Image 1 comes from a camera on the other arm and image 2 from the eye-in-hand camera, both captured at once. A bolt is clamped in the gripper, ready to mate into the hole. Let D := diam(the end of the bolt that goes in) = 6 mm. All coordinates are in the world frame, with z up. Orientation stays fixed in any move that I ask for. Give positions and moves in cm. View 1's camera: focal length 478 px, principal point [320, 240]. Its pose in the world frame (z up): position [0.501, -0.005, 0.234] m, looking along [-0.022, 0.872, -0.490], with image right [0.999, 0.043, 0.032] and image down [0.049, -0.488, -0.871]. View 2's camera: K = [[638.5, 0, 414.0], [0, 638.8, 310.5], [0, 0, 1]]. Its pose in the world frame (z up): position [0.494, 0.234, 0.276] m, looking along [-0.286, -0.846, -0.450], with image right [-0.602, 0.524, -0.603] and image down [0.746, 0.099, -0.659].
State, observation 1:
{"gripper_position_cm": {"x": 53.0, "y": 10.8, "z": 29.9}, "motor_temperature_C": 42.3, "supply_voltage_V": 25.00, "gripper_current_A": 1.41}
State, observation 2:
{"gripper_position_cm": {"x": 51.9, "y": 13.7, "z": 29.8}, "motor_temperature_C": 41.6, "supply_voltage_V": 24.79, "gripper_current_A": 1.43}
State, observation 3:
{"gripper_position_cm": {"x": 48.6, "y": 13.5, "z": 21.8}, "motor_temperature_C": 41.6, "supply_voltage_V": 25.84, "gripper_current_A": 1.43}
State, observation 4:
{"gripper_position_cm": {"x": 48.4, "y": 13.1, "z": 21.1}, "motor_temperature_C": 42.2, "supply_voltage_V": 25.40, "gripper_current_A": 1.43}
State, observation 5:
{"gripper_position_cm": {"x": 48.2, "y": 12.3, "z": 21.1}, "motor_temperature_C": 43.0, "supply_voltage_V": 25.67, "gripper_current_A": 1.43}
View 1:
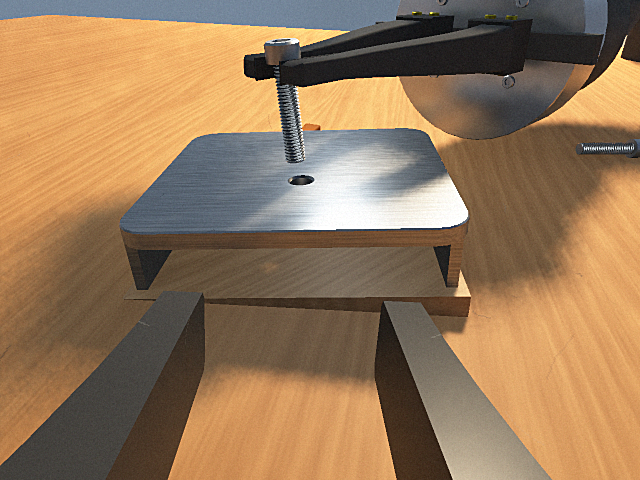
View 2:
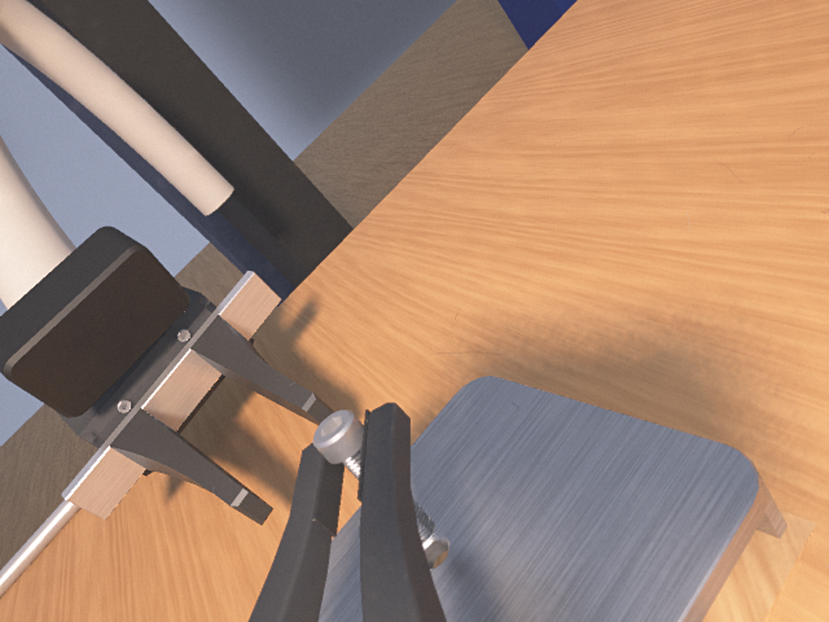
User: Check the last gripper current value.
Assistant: 1.43 A
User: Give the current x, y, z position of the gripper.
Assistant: {"x": 48.2, "y": 12.3, "z": 21.1}
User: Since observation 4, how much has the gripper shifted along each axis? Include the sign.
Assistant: {"x": -0.2, "y": -0.8, "z": 0.0}
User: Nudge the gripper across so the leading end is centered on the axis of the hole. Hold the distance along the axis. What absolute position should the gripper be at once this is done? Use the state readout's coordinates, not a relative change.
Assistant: {"x": 48.3, "y": 12.2, "z": 21.1}
